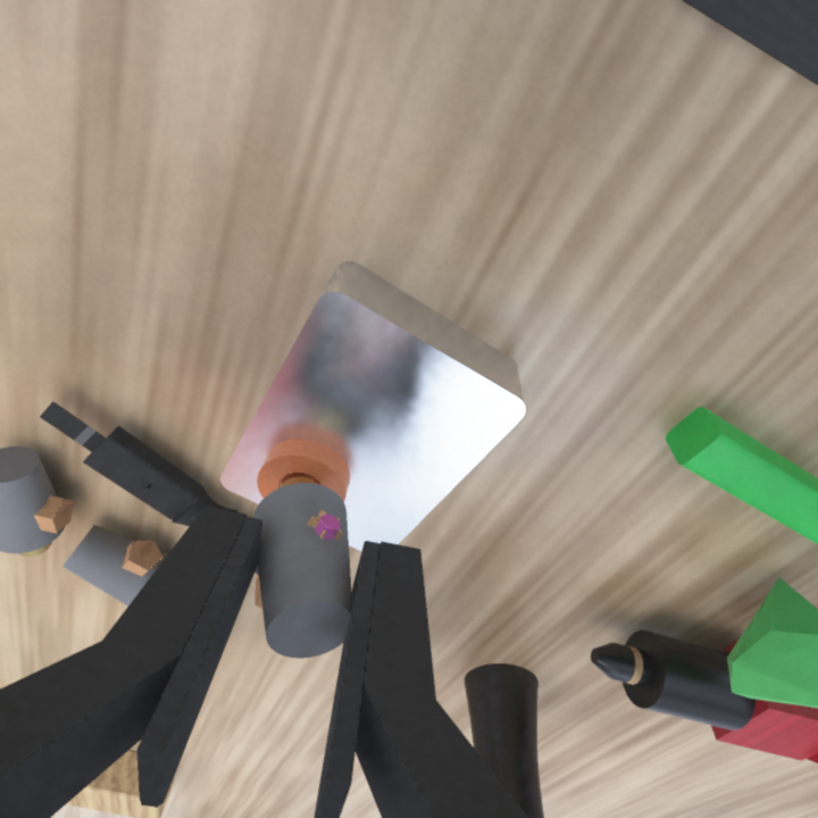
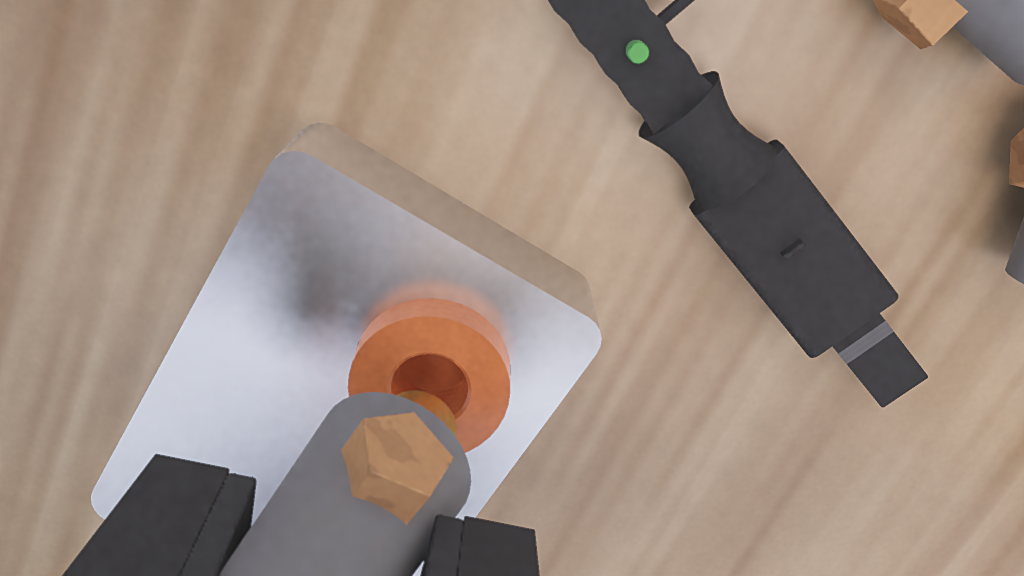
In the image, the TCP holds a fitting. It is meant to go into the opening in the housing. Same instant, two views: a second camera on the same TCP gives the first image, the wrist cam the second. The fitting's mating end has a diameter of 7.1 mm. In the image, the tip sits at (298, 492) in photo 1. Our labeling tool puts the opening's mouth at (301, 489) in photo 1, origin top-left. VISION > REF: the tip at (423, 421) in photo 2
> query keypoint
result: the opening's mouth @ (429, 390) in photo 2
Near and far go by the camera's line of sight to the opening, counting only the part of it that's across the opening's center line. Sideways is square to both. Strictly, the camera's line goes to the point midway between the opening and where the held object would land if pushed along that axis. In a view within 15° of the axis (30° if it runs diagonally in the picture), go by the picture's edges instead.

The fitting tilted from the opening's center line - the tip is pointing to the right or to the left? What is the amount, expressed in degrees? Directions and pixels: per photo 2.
17° right
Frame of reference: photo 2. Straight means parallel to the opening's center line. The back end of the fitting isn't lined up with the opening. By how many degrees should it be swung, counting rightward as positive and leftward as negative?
+17°
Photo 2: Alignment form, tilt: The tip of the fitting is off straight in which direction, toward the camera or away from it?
The tip is off straight by 8° toward the camera.
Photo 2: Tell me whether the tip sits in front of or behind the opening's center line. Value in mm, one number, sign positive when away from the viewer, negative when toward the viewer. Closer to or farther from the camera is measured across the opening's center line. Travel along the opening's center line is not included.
+1.9
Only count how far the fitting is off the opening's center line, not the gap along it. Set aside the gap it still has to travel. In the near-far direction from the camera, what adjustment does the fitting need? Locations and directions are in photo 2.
Move it nearer the camera.
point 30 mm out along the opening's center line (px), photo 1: (240, 660)
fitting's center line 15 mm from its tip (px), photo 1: (304, 560)
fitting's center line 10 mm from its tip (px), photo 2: (376, 487)
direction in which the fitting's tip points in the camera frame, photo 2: [0.31, -0.43, 0.85]
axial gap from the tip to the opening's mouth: 2.6 mm
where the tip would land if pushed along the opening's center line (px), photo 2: (425, 407)
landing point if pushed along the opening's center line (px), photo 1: (302, 481)
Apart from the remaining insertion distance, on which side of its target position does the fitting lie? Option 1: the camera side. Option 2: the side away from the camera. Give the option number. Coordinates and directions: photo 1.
1
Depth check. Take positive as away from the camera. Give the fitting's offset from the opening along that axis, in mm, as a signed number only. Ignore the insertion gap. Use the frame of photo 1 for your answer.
-1.8
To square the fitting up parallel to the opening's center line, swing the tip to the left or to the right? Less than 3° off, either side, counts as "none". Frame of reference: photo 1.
right
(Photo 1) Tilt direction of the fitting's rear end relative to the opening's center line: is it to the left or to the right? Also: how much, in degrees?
16° right
